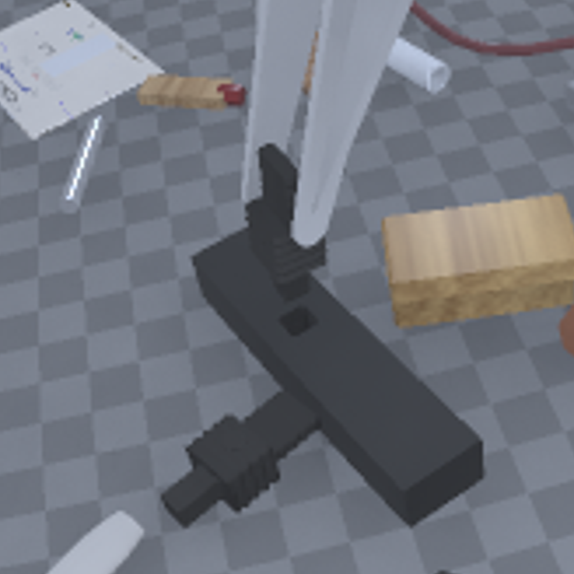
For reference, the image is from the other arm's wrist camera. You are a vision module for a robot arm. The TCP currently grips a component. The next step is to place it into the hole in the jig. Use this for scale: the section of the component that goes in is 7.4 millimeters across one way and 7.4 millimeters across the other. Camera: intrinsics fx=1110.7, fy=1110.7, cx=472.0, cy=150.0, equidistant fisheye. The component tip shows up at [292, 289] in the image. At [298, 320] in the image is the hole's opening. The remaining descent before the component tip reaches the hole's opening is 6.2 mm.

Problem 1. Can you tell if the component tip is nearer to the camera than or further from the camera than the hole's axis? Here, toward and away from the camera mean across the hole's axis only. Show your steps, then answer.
Lower end at [292, 289], hole at [298, 320]
Gap along the axis ≈ 6.2 mm
Pushed straight in, it lands at [295, 305]
Its miss has a component of 15.0 px further from the camera
Scale that way ≈ 2.8 px/mm
Offset = 15.0 / 2.8 = 5.4 mm
=> further

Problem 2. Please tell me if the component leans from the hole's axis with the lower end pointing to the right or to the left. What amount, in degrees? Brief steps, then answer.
Lower end at [292, 289]
30 mm back along its center line: [282, 200]
If it were straight, that would be at [272, 200]
The difference has a component of 9.9 px to the right
At about 4.22 px/mm, that's 9.9 / 4.22 = 2.3 mm
Its tail end leans asin(2.3 / 30) = 4° that way, so its lower end points to the left
=> left, 4°

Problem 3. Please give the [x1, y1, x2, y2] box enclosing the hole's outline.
[276, 303, 320, 337]

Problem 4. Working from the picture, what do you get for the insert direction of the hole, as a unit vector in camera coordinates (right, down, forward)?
[0.05, 0.78, 0.63]

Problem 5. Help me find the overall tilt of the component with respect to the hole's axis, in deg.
5°
